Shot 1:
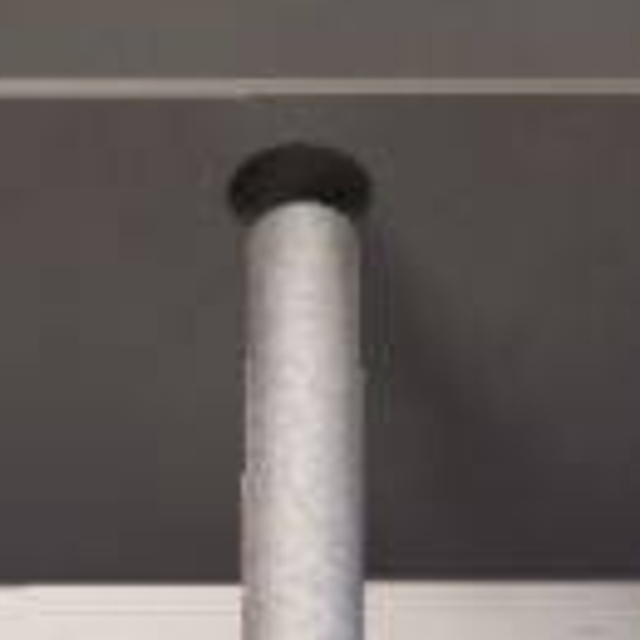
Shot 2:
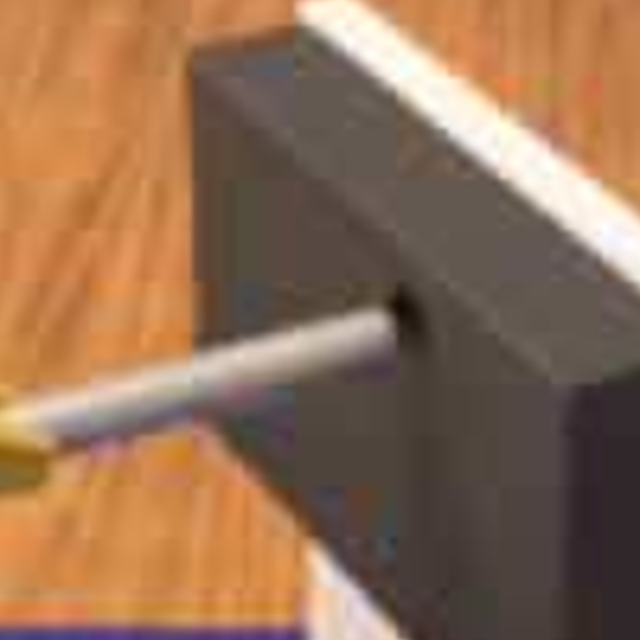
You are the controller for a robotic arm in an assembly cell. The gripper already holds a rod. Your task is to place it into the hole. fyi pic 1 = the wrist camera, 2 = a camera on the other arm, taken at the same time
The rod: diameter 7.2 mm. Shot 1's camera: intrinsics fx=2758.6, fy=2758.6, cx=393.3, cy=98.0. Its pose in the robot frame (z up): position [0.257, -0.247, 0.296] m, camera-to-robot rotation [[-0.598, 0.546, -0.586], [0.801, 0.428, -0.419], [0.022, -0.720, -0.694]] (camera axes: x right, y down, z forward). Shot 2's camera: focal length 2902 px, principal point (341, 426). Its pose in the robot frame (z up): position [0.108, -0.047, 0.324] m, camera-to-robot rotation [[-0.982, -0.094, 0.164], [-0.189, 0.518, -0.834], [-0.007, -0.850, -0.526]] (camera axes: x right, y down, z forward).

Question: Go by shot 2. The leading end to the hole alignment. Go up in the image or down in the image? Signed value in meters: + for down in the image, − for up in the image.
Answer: 0.000
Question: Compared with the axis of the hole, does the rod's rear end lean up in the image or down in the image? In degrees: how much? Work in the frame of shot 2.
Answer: 0.0 degrees
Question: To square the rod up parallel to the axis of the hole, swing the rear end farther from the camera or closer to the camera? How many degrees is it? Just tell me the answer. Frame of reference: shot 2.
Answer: 0.2 degrees closer
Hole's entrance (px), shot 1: (300, 197)
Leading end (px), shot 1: (304, 232)
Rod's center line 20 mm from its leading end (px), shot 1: (303, 468)
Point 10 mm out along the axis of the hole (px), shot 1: (300, 308)
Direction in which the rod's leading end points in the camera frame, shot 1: [-0.02, -0.69, 0.72]
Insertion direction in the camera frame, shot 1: [-0.03, -0.69, 0.72]
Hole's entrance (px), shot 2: (408, 328)
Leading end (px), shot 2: (386, 338)
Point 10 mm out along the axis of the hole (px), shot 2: (329, 349)
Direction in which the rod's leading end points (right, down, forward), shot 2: [0.89, -0.25, 0.38]
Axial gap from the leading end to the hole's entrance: 0.003 m
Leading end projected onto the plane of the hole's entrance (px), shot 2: (409, 332)
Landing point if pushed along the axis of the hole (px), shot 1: (304, 201)
